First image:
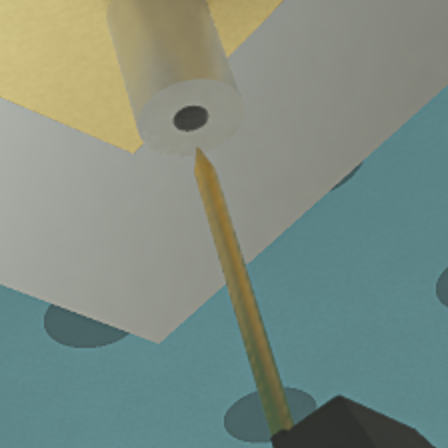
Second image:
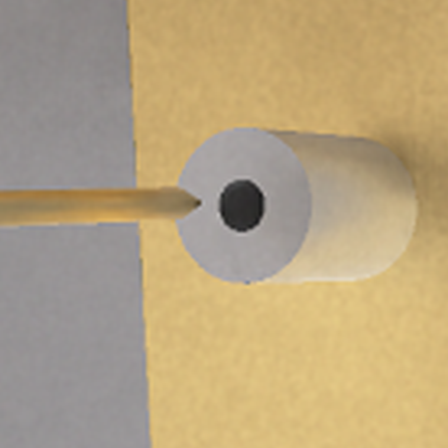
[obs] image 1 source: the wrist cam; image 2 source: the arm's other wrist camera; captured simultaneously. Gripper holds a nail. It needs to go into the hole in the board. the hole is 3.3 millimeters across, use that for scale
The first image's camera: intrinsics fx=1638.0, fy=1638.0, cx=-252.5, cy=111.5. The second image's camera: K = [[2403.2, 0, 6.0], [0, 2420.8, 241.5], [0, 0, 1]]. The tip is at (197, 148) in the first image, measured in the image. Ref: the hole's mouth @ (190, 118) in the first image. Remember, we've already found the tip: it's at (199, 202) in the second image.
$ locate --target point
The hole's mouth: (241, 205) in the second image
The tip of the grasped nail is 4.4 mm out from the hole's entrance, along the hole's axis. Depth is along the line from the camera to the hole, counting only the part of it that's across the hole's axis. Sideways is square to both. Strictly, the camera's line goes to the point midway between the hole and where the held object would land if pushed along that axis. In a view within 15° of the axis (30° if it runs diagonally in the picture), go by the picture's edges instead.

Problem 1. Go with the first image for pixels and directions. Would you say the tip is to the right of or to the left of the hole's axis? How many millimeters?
left, 0.2 mm

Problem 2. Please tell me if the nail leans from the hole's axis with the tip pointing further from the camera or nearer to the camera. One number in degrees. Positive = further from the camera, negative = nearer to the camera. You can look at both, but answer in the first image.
-2

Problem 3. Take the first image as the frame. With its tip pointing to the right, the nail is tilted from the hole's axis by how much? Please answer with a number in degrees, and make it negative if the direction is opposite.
1

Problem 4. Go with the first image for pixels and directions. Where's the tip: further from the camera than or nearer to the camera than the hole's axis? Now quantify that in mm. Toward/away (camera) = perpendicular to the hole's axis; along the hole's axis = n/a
nearer, 0.5 mm
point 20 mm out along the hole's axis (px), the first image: (243, 281)
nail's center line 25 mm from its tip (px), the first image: (265, 374)
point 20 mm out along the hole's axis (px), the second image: (72, 201)
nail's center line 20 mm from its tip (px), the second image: (25, 207)
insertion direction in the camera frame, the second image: [0.56, 0.00, 0.83]
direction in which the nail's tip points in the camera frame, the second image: [0.54, -0.03, 0.84]
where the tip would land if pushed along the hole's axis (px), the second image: (233, 203)
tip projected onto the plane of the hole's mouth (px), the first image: (187, 115)

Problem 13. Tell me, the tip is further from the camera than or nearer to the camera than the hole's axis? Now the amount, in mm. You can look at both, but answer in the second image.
further, 0.6 mm
